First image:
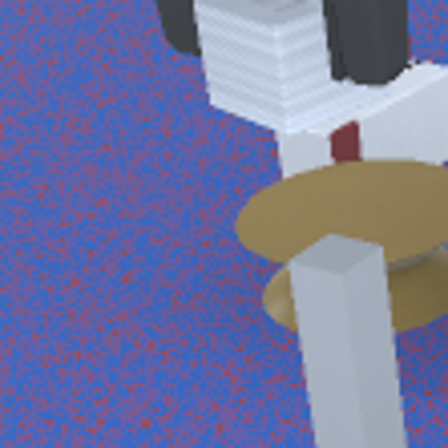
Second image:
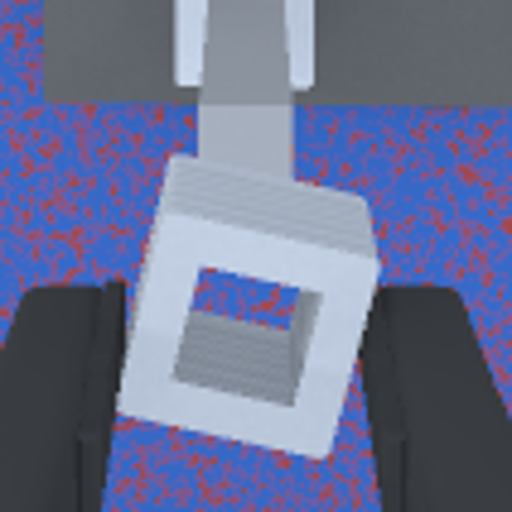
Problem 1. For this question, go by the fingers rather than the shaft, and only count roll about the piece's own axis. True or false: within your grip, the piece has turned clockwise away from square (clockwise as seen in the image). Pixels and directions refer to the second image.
True

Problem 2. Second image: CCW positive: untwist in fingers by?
+14°

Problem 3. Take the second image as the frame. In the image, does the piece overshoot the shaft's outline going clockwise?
Yes.

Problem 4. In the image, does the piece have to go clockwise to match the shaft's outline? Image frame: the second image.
No.

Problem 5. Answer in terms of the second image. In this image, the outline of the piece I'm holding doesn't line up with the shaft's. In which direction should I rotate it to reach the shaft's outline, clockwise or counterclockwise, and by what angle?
Counterclockwise, 13°.

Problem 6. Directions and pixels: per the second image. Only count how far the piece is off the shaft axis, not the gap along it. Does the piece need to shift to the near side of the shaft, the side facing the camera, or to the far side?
near

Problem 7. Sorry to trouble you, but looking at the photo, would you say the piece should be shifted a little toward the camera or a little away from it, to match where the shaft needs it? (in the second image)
toward

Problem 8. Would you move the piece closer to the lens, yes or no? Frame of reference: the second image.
Yes
